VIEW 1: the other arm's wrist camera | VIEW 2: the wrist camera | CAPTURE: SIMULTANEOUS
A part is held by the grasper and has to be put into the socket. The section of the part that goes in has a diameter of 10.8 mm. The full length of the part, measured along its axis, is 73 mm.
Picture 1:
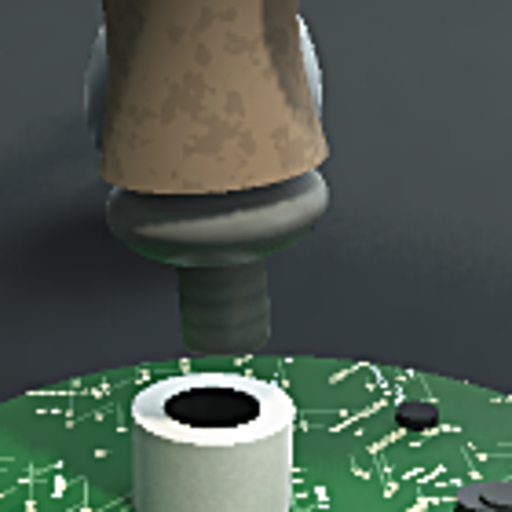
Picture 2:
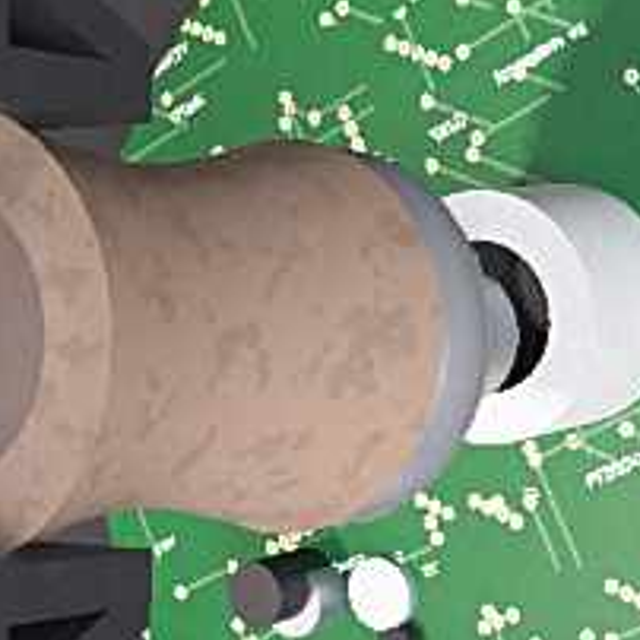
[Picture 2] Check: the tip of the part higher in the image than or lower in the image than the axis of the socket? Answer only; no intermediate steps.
lower
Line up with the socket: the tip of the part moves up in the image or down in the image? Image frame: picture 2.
up
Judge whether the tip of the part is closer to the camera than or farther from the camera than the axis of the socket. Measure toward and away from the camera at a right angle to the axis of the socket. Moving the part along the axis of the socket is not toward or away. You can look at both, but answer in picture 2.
closer
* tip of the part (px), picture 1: (226, 340)
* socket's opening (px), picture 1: (212, 407)
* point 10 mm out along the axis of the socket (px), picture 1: (213, 333)
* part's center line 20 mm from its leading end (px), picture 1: (214, 182)
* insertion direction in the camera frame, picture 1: [0.01, 0.88, 0.48]
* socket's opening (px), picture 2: (482, 317)
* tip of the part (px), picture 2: (459, 336)
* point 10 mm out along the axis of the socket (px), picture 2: (412, 328)
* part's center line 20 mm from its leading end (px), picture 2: (301, 336)
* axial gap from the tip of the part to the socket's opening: 8.0 mm
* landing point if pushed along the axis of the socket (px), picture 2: (514, 326)
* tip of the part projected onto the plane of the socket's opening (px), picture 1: (225, 399)
